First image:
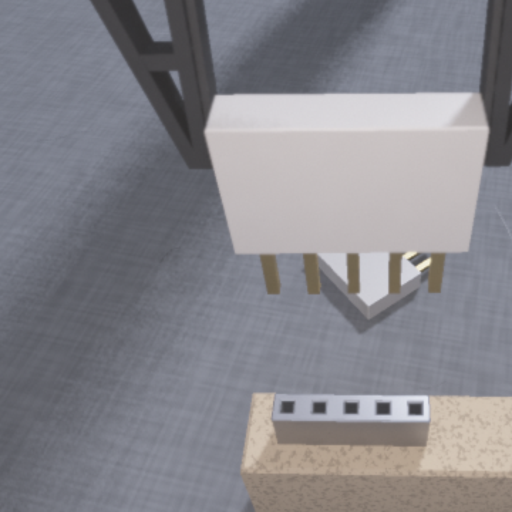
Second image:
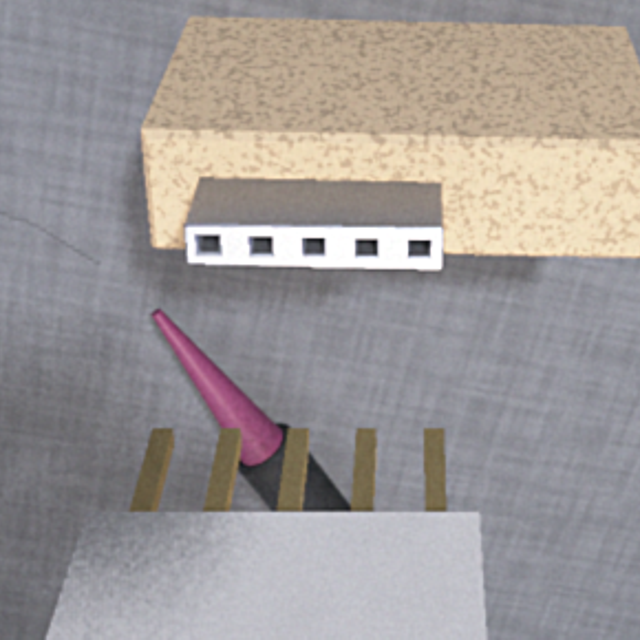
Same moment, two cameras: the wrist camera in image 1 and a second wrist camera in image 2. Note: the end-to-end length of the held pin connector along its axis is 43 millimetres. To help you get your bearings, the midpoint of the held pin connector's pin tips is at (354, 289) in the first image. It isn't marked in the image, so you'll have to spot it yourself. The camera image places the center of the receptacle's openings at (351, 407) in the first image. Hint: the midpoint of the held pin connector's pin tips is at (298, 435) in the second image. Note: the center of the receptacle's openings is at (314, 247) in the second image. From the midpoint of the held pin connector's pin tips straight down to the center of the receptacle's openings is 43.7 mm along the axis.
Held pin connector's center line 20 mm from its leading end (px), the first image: (351, 219)
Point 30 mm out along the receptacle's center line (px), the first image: (347, 340)
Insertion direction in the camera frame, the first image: [0.01, 0.67, 0.74]
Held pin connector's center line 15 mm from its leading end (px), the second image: (286, 534)
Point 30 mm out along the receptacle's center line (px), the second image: (296, 378)
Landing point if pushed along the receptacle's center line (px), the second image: (324, 230)
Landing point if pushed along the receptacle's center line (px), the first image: (358, 395)

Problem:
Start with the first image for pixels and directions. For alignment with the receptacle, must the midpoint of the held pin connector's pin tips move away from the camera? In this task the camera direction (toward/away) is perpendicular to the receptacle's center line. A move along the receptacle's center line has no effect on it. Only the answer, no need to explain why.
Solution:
No

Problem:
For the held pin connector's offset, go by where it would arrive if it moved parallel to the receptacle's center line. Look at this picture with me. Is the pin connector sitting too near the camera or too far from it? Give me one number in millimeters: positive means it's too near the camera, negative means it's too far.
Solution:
-3 mm

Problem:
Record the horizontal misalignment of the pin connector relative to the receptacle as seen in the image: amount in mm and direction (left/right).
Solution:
2 mm right

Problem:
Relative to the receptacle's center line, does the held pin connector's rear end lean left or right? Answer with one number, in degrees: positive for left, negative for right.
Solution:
0

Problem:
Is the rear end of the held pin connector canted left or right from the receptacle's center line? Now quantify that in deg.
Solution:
0 degrees

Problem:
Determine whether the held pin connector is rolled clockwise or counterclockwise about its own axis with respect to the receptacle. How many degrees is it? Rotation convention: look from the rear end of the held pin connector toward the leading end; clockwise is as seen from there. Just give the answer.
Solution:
1 degree counterclockwise

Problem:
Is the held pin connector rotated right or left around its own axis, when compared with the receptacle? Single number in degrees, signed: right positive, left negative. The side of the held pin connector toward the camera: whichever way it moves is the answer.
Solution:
1

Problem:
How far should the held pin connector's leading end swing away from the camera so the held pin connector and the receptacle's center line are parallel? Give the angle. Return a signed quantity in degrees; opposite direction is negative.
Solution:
0
